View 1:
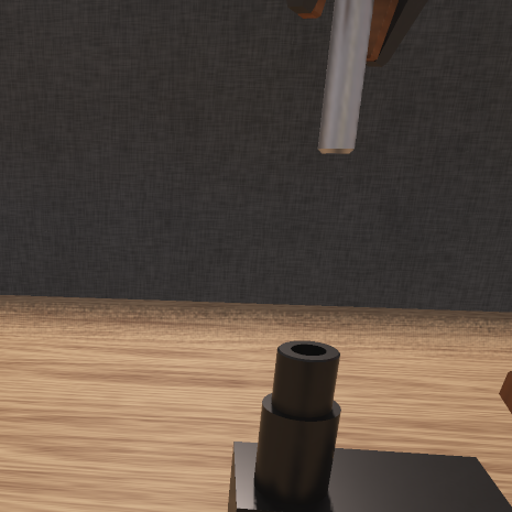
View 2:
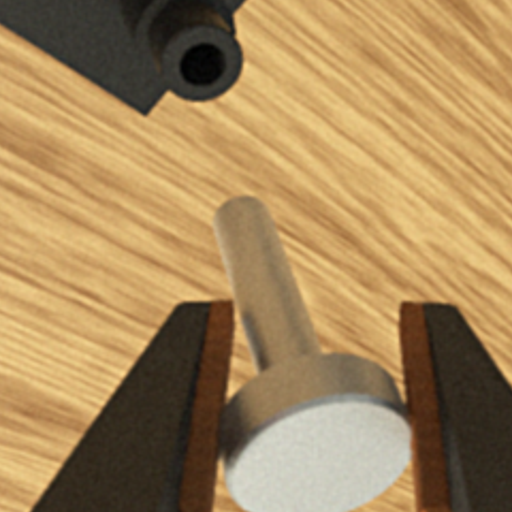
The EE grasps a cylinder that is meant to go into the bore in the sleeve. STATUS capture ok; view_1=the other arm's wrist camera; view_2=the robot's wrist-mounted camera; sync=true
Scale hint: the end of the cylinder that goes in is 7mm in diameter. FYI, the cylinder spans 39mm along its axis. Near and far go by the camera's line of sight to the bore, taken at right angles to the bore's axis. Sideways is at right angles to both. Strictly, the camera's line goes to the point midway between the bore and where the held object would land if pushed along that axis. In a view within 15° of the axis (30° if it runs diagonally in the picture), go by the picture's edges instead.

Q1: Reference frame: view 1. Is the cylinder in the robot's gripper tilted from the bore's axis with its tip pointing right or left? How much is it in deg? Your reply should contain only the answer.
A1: right, 1 deg

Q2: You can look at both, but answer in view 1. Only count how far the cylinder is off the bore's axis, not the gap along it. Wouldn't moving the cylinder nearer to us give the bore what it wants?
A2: Yes

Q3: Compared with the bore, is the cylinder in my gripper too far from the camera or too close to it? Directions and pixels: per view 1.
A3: It's too far from the camera.

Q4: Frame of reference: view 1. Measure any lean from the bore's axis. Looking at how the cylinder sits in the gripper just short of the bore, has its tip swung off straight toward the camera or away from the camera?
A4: Its tip has swung 5° toward the camera.

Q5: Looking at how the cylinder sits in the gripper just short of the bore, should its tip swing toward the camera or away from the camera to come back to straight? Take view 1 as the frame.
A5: Its tip should swing 5° away from the camera.
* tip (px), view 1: (335, 153)
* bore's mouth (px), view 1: (308, 349)
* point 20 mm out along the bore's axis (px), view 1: (321, 258)
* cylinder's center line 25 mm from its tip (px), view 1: (353, 9)
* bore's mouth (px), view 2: (202, 64)
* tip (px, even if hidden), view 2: (240, 215)
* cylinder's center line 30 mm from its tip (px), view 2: (300, 395)
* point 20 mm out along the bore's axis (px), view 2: (233, 118)
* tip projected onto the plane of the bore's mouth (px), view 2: (177, 86)
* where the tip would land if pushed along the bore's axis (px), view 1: (309, 342)
